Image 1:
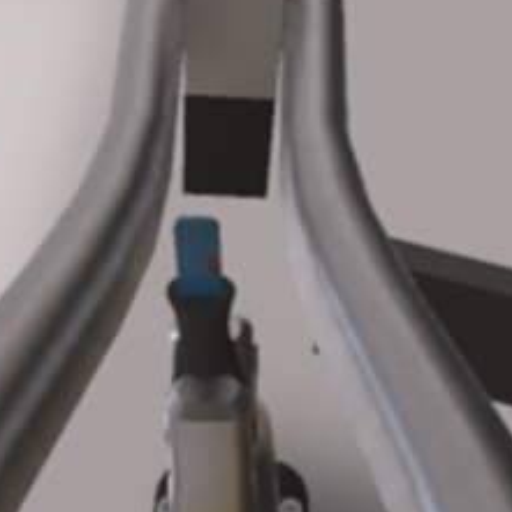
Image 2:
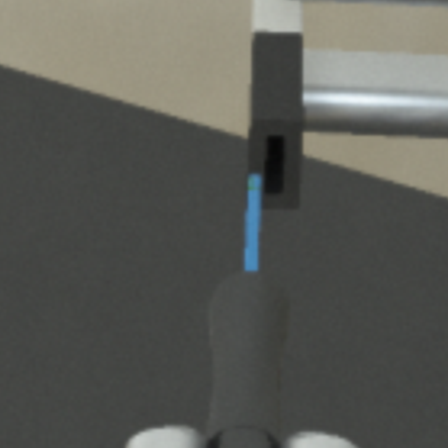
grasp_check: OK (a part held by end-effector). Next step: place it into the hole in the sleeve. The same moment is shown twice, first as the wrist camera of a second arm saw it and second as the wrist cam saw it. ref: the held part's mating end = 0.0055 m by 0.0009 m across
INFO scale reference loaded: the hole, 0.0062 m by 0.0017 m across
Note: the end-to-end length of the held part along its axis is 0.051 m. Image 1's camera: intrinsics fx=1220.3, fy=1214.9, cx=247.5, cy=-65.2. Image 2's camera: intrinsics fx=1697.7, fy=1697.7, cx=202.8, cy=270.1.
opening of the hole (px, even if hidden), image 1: [225, 179]
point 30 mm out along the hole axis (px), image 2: [271, 383]
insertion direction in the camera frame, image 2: [0.04, -0.58, 0.81]
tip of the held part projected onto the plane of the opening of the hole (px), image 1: [197, 165]

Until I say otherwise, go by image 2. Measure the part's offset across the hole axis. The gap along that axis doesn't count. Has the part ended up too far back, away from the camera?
No

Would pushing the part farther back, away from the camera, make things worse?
No

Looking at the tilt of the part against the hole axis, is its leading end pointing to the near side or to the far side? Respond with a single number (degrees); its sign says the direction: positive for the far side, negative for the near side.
-3

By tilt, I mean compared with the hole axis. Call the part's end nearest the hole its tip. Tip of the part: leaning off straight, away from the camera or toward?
Toward
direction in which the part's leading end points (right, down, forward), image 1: [-0.01, -0.75, -0.66]

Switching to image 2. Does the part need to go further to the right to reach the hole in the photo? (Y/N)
Y

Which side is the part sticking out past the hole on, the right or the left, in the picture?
left
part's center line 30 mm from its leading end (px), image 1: [205, 353]
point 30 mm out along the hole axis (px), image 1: [217, 327]
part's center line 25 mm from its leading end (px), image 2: [245, 407]
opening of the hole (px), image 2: [274, 165]
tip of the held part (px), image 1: [195, 218]
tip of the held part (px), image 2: [253, 195]

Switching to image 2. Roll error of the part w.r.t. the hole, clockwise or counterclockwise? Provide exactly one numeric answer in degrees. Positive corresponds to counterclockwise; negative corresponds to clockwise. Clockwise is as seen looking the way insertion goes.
0
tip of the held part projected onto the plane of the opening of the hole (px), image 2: [255, 133]

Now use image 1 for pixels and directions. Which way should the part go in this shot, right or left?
It should go right.

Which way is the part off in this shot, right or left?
It's off to the left.
